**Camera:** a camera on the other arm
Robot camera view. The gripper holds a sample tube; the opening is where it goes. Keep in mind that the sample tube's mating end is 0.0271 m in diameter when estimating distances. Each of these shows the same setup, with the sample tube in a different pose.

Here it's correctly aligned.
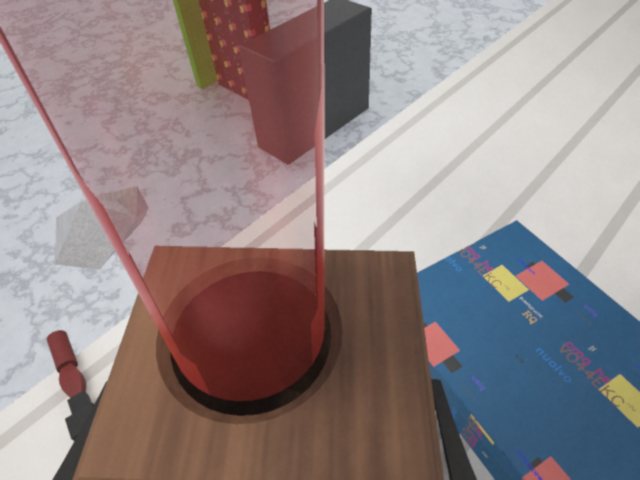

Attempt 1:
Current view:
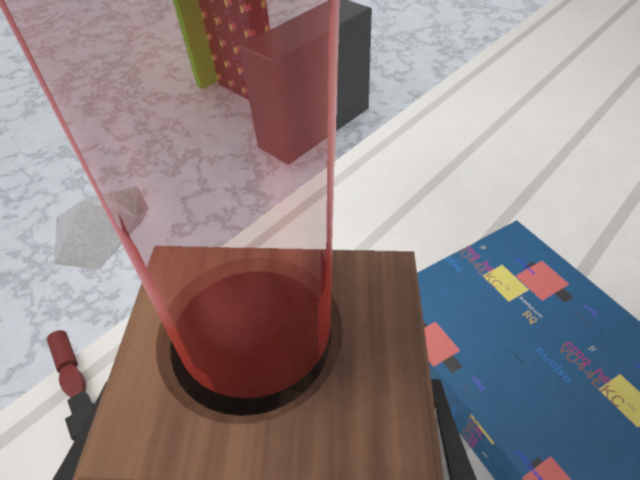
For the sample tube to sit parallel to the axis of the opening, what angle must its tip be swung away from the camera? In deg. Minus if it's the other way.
0
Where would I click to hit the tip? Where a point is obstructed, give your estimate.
(254,325)
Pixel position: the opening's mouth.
(250,329)
